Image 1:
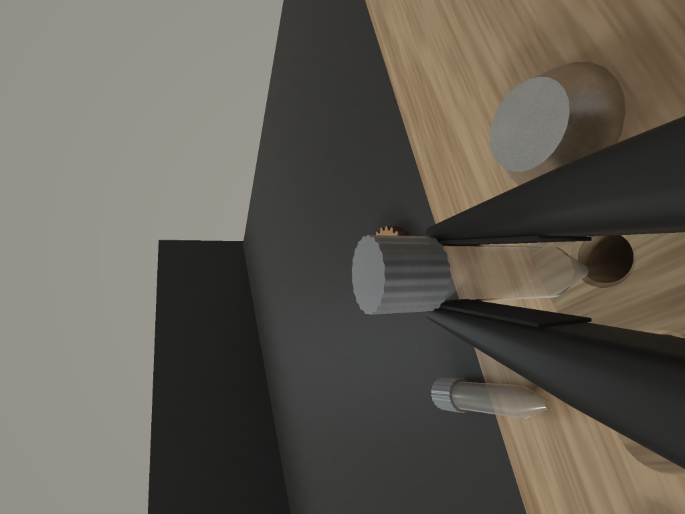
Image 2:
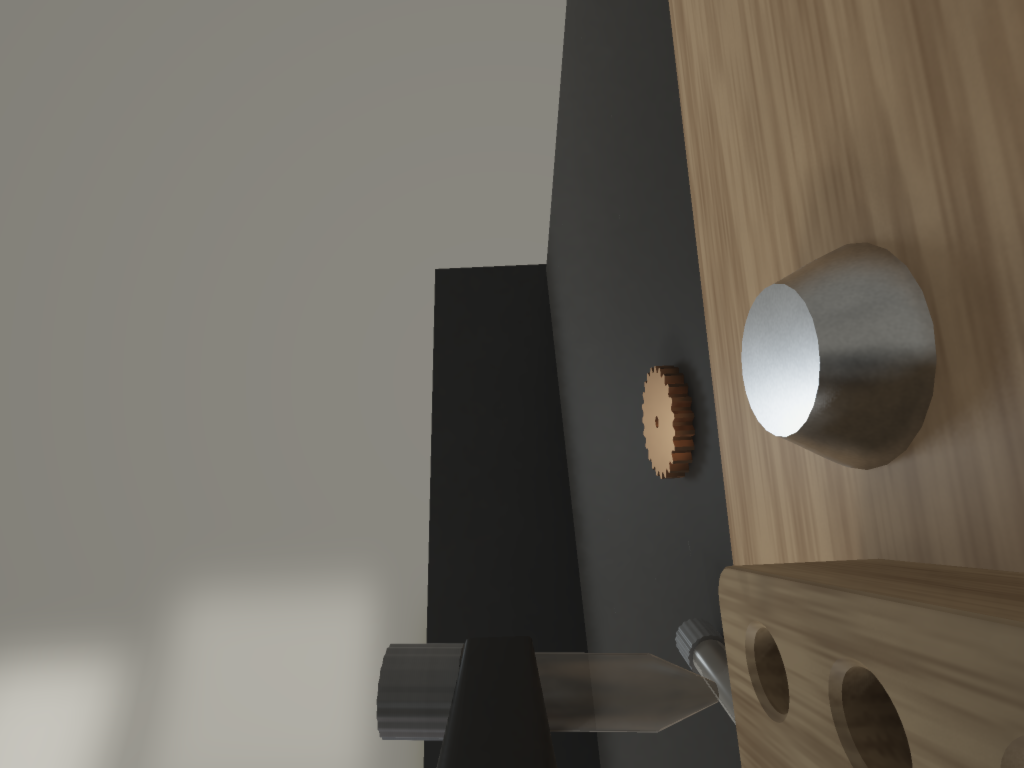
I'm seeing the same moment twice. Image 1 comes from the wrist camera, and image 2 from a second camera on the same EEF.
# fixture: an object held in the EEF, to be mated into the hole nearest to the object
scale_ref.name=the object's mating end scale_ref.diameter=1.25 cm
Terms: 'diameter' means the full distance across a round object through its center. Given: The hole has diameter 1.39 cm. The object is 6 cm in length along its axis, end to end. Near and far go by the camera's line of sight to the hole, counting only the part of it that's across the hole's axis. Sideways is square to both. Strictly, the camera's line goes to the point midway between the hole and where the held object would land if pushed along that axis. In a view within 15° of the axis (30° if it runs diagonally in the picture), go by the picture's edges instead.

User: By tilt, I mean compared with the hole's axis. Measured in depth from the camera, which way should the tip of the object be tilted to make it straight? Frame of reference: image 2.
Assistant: Away from the camera

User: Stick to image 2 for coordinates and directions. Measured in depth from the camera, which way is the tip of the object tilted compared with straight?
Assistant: Toward the camera

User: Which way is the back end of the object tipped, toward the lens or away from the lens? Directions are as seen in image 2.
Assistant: Away from the lens

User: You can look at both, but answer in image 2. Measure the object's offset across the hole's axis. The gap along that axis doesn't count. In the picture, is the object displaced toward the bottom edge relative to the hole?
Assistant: Yes

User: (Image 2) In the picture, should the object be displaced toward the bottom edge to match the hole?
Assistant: No

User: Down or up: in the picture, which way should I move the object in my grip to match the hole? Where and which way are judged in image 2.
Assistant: up

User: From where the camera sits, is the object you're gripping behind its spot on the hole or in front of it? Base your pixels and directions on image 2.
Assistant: Behind

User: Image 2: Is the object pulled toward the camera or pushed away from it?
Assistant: pushed

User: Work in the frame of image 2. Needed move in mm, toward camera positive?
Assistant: 2 mm

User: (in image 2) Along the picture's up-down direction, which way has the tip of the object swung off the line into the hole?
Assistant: Downward

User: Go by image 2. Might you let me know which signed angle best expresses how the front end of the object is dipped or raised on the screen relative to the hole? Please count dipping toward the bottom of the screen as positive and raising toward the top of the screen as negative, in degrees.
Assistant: +2.8°
